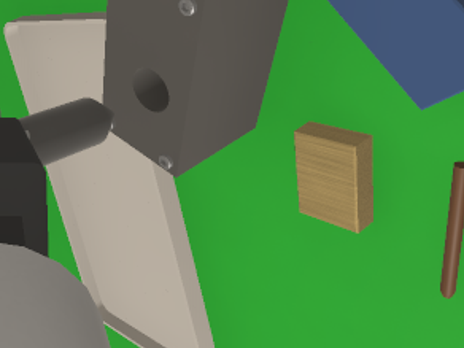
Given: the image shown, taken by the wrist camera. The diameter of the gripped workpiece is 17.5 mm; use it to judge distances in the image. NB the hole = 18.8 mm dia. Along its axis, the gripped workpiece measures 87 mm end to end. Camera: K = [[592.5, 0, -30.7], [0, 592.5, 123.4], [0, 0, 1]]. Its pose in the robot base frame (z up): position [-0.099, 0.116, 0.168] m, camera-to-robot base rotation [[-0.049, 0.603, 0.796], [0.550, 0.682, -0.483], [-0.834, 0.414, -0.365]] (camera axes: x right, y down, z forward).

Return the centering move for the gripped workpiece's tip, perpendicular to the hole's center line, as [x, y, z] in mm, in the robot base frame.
[1.4, -1.3, 0.0]

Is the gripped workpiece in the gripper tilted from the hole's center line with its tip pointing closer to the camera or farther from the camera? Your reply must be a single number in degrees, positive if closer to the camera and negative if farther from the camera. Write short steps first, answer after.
If it were straight, the gripped workpiece would be seen about 56° from end-on
It's seen about 42° from end-on
Its back end leans 56 - 42 = 14° closer to the camera, so its tip points farther from the camera
Final answer: -14

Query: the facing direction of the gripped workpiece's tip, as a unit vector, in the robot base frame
[0.27, -0.01, -0.96]

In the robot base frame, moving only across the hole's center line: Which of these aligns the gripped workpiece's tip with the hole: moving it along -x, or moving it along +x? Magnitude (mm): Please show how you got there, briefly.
Move down in the image ≈ -0.6 mm, along [0.43, 0.90, 0.00]
Move farther from the camera ≈ 1.8 mm, along [0.90, -0.43, 0.00]
x: -0.6 × 0.43 + 1.8 × 0.9 = 1.4 mm
Final answer: 1.4 mm +x

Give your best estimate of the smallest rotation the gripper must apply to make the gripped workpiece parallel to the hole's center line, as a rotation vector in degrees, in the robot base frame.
[1, 16, 0]

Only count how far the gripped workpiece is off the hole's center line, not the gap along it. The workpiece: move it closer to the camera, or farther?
Farther

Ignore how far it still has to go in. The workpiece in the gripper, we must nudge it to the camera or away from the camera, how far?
Away from the camera, 1.8 mm.

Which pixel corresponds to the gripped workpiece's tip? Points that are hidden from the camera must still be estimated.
x=108, y=114

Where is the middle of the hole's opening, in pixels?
x=150, y=90

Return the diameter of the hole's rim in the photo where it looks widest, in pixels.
49

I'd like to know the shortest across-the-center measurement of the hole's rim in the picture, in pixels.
31

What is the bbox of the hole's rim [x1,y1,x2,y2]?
[132, 67, 169, 112]

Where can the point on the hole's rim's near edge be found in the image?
x=164, y=82

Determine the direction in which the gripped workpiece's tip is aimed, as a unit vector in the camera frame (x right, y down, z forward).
[0.78, -0.24, 0.58]

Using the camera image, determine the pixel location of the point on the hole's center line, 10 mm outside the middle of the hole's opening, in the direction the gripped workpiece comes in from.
x=131, y=100

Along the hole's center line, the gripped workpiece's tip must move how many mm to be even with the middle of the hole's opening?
22.9 mm

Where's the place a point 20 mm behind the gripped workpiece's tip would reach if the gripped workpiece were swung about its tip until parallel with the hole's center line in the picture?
x=66, y=137

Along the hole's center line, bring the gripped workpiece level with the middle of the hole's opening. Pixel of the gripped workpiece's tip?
x=153, y=90
